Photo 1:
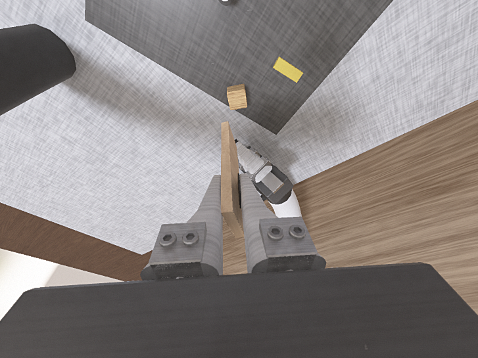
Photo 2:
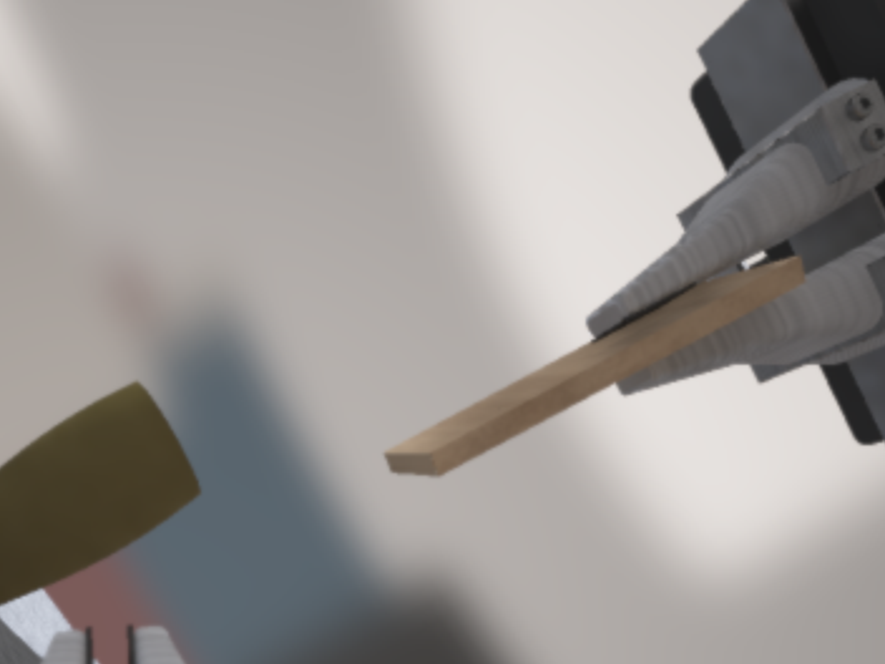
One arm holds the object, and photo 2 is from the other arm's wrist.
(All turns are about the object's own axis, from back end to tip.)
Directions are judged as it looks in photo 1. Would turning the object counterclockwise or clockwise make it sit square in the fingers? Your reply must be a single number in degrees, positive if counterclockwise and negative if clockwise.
-15

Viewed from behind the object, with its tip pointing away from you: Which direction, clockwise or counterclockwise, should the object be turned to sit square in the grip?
Clockwise

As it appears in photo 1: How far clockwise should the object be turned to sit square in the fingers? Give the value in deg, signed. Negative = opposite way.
+15

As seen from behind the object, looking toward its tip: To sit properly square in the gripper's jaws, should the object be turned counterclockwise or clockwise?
Clockwise
